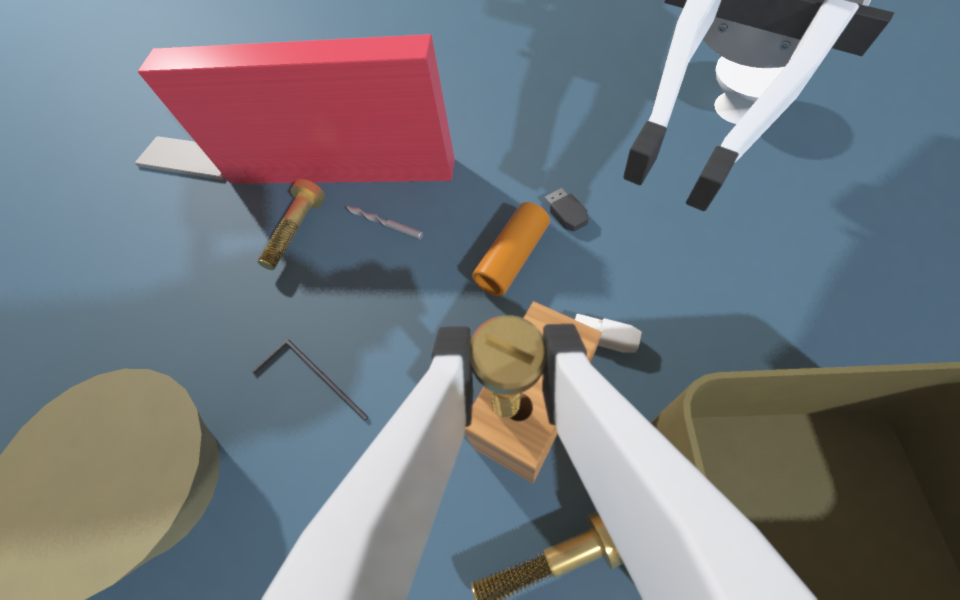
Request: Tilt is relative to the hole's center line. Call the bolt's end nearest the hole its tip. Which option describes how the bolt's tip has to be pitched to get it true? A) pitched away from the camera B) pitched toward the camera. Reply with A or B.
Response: B

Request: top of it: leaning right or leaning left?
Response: right

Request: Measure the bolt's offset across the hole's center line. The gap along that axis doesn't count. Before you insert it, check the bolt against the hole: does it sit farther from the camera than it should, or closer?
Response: Farther

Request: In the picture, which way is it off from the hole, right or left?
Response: left

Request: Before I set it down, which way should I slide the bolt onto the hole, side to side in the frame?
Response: Right
